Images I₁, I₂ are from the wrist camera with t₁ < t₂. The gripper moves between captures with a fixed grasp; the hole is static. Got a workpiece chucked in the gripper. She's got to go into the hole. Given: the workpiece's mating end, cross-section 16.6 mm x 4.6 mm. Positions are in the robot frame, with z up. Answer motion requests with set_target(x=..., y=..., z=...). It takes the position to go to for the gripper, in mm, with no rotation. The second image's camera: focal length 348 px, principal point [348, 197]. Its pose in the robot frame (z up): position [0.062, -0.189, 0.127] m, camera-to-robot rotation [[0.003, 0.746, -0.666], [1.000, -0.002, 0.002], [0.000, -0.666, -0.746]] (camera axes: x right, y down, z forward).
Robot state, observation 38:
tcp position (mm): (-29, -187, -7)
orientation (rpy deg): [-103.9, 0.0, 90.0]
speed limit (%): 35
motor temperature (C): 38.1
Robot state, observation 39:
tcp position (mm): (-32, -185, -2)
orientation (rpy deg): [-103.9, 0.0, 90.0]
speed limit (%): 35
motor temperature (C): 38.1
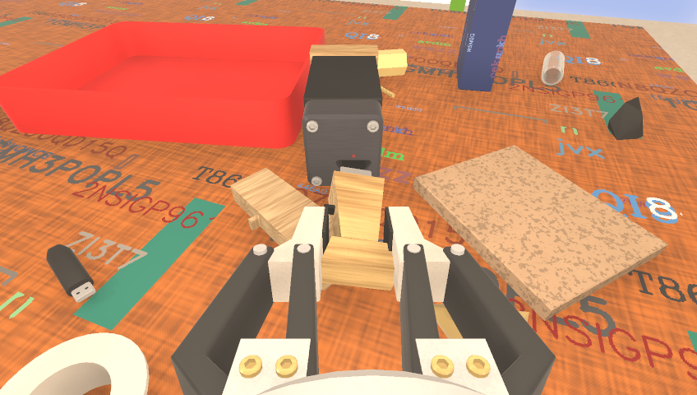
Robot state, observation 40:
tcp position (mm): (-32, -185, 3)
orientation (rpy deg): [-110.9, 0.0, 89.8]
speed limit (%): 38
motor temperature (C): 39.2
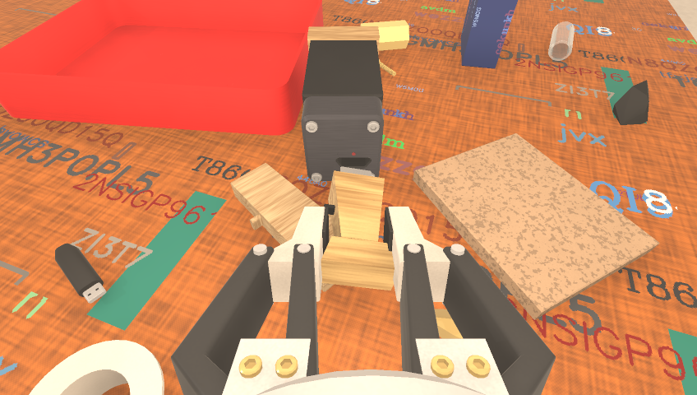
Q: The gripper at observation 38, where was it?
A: (-29, -187, -7)
